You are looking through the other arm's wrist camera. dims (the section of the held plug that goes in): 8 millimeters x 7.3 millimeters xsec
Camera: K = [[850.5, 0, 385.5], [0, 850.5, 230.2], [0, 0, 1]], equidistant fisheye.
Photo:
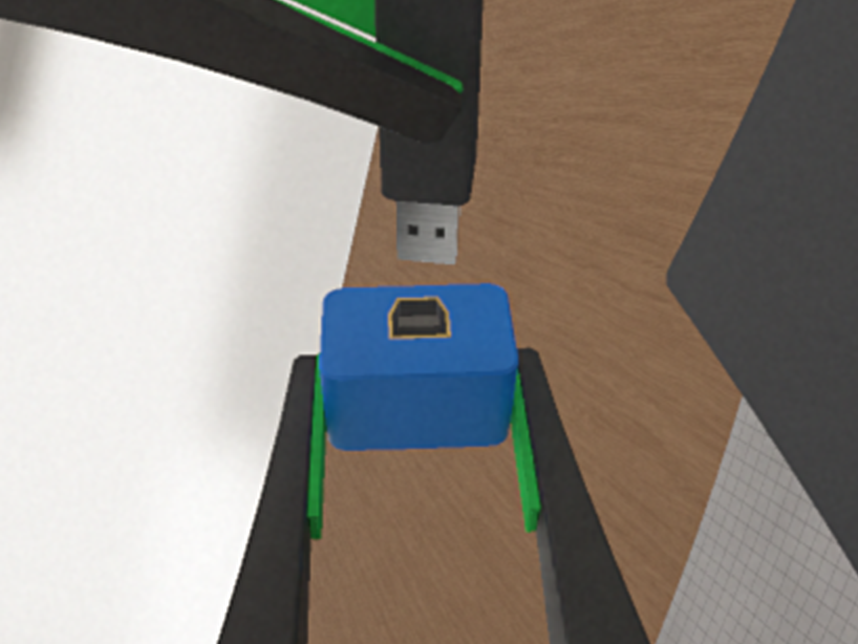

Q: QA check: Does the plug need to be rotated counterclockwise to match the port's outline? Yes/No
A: Yes
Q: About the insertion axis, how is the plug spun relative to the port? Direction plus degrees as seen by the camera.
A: CW 10.6°
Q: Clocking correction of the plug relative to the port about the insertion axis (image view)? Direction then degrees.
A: CCW 10.6 deg
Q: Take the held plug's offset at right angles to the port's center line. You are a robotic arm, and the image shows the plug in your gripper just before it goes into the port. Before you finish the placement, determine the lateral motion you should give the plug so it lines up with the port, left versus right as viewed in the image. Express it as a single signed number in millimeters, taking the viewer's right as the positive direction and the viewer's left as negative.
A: -1.6 mm
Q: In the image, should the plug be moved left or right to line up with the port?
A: Left
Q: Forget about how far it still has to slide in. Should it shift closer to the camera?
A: No
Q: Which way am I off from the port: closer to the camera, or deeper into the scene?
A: Closer to the camera.
